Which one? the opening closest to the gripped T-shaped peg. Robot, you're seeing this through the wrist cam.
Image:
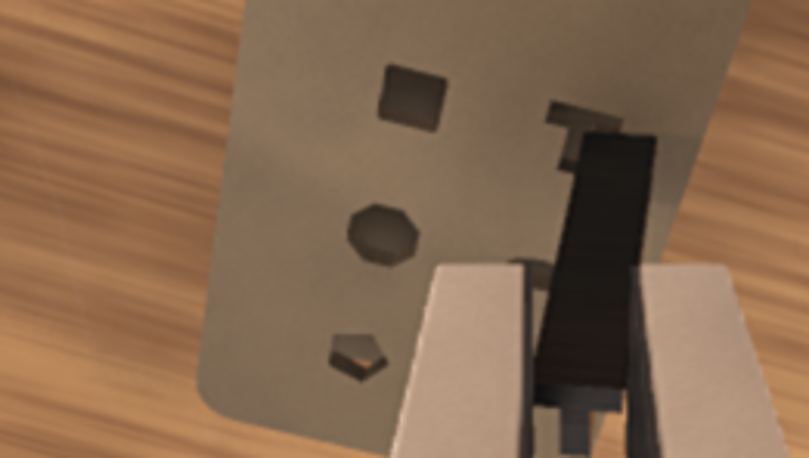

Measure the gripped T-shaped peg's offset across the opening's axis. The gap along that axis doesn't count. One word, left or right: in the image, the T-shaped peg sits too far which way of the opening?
right

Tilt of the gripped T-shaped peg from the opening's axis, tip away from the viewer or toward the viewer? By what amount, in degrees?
Toward, 3°

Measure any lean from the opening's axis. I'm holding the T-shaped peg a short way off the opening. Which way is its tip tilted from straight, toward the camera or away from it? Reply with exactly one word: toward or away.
toward

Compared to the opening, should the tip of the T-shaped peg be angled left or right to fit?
Left.

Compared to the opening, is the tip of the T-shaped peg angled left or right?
Right.

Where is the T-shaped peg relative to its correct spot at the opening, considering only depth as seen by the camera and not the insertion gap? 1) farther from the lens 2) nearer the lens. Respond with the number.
1

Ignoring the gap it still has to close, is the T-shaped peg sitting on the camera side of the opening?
No

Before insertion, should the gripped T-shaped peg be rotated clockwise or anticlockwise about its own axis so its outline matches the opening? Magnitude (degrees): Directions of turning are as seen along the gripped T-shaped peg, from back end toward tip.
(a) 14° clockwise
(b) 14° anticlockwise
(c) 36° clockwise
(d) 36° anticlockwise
a
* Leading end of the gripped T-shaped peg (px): (619, 165)
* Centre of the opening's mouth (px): (578, 141)
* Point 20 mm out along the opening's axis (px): (567, 220)
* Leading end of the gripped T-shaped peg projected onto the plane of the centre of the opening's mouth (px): (619, 163)
